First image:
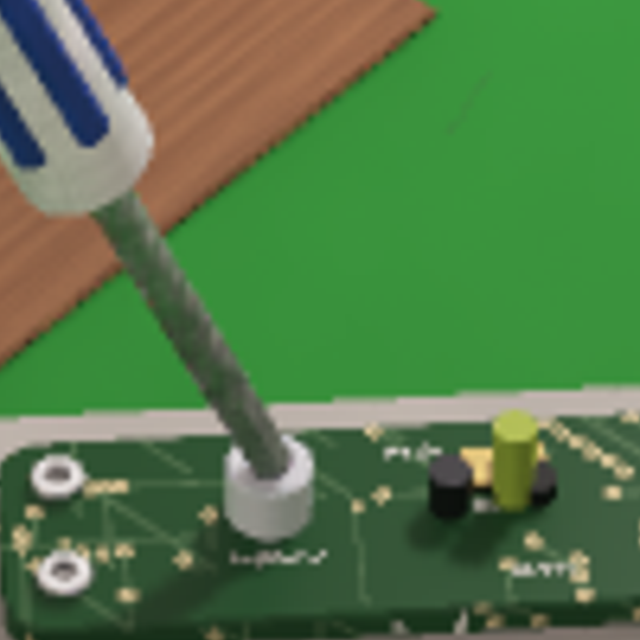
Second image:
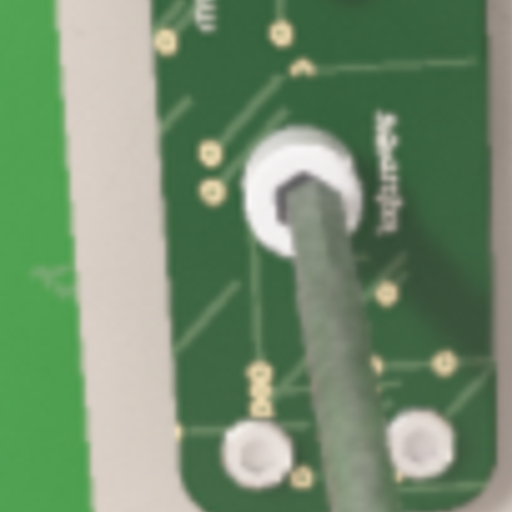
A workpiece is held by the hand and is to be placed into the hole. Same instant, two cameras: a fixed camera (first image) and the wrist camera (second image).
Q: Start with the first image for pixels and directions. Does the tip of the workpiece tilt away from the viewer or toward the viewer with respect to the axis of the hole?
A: away

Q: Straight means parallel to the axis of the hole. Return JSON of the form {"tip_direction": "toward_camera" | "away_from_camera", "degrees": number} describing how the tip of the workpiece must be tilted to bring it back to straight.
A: {"tip_direction": "toward_camera", "degrees": 4}

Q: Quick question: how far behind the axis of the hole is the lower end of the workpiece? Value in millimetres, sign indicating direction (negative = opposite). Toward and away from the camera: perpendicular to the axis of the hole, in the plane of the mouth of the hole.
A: -0.6

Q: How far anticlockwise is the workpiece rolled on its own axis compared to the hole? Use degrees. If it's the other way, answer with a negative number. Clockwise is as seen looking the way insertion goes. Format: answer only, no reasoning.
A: -1

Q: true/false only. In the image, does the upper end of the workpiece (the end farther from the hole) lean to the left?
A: true

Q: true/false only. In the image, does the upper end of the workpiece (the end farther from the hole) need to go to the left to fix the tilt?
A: false
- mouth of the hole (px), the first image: (269, 462)
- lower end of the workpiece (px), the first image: (271, 461)
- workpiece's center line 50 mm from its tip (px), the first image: (54, 107)
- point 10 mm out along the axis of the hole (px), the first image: (269, 384)
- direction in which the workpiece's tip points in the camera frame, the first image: [0.36, 0.61, 0.70]
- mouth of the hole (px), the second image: (304, 203)
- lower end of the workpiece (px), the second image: (313, 202)
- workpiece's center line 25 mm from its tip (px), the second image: (353, 437)
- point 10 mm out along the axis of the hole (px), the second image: (310, 238)
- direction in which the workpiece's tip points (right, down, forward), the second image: [-0.08, -0.70, 0.71]
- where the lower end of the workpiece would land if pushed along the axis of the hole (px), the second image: (313, 200)
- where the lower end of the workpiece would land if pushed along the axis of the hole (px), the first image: (271, 467)
